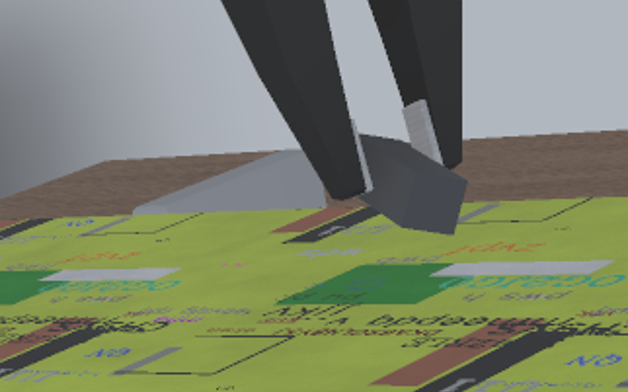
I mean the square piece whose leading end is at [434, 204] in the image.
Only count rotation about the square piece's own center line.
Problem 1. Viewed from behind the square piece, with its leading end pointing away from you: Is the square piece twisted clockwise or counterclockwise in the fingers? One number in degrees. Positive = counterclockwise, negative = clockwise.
24
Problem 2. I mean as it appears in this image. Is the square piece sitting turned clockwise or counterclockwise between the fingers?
Clockwise
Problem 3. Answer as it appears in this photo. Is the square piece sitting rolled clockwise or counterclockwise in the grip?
Clockwise
